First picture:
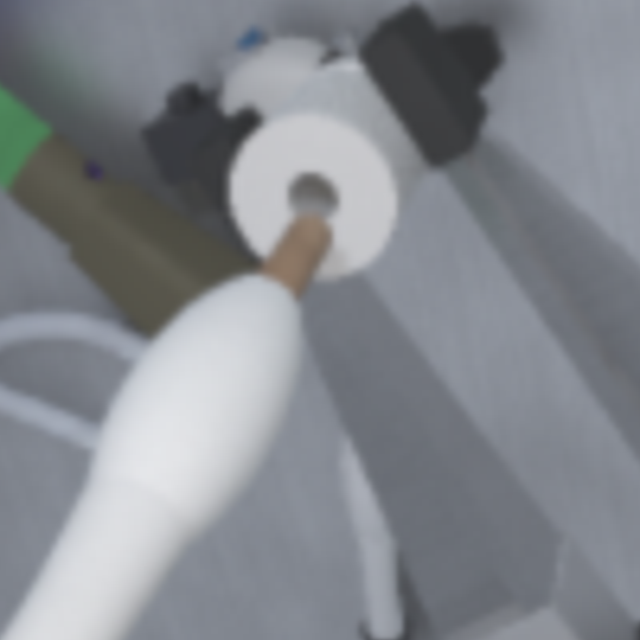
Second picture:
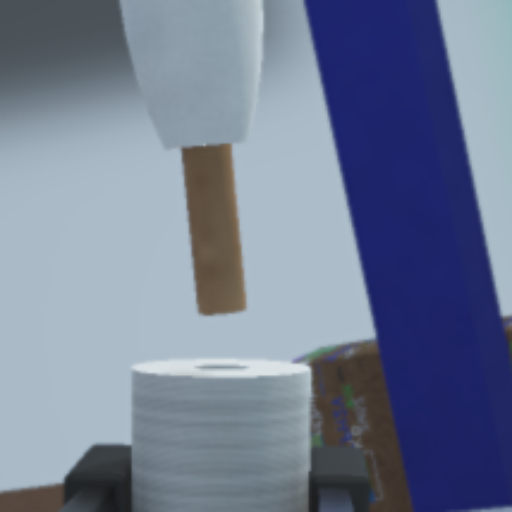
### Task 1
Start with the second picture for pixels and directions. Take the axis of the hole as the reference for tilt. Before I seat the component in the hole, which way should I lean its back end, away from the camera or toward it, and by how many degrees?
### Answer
Away from the camera, by 4 degrees.

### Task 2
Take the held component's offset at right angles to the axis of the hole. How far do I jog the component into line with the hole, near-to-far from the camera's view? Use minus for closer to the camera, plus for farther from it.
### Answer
+2 mm

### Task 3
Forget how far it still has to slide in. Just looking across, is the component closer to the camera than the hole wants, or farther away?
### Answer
closer

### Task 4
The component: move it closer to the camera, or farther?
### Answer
Farther

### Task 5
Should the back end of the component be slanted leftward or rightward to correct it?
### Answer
It should be slanted rightward.
